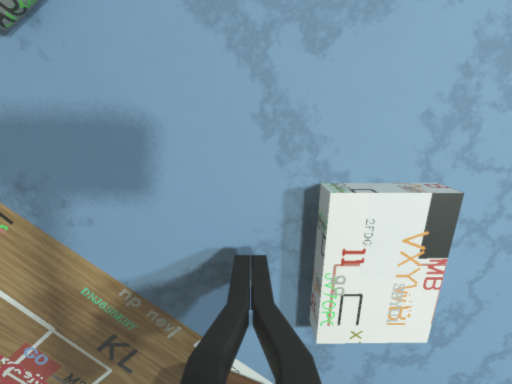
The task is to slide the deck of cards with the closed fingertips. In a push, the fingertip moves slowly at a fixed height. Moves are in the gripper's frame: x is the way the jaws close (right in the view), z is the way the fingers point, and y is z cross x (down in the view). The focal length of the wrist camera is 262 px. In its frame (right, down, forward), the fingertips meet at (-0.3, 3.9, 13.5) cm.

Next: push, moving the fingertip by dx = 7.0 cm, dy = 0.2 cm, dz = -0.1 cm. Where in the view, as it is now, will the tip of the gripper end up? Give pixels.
(385, 269)

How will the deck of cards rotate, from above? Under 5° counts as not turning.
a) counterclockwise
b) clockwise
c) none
c
